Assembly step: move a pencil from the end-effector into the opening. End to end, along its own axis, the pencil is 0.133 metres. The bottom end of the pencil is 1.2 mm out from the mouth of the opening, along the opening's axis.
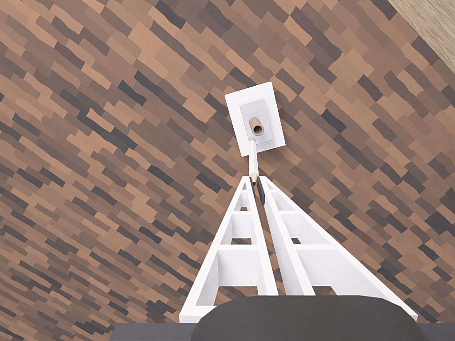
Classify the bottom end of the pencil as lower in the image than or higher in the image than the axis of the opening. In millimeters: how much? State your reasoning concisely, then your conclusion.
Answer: Leading end at (252, 140), opening at (257, 129)
Gap along the axis ≈ 1.2 mm
Pushed straight in, it lands at (252, 140)
Its miss has a component of 10.5 px down in the image
Scale that way ≈ 0.83 px/mm
Offset = 10.5 / 0.83 = 12.7 mm
Answer: 12.7 mm lower

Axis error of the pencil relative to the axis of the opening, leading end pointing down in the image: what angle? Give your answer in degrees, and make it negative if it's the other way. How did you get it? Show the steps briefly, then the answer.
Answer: Leading end at (252, 140)
50 mm back along its center line: (252, 152)
If it were straight, that would be at (255, 151)
The difference has a component of 0.6 px down in the image
At about 0.96 px/mm, that's 0.6 / 0.96 = 0.6 mm
Its tail end leans asin(0.6 / 50) = 1° that way, so its leading end points up in the image
Answer: -1

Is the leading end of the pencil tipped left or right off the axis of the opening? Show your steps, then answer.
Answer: Leading end at (252, 140)
50 mm back along its center line: (252, 152)
If it were straight, that would be at (255, 151)
The difference has a component of 2.9 px left
At about 1.0 px/mm, that's 2.9 / 1.0 = 2.9 mm
Its tail end leans asin(2.9 / 50) = 3° that way, so its leading end points right
Answer: Right

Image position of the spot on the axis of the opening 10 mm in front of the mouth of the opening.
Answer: (258, 131)
